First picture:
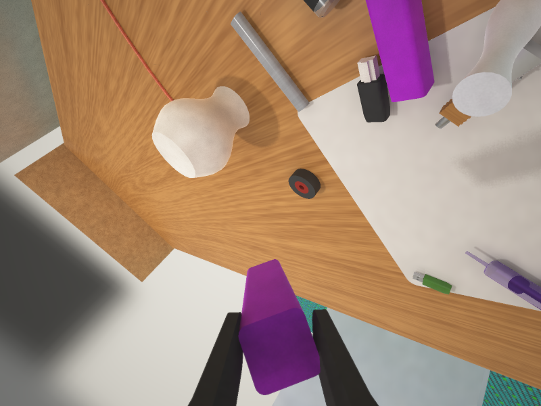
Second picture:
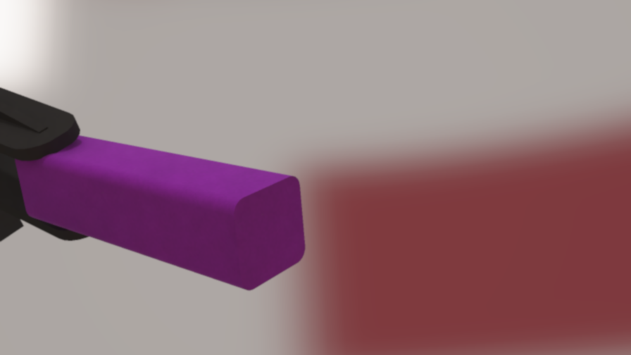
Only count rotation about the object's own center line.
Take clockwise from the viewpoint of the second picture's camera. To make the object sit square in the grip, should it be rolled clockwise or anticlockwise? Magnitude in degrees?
anticlockwise, 17°
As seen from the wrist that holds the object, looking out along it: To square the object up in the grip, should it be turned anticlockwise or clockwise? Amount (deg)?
clockwise, 17°
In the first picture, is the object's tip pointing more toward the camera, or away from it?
away
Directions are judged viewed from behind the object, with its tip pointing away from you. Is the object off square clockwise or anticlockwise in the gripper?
anticlockwise
